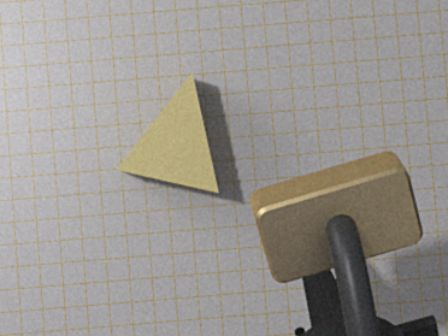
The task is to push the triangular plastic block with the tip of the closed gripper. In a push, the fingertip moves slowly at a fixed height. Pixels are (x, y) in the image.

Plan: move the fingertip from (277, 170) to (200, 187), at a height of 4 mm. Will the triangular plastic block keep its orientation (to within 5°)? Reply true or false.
false
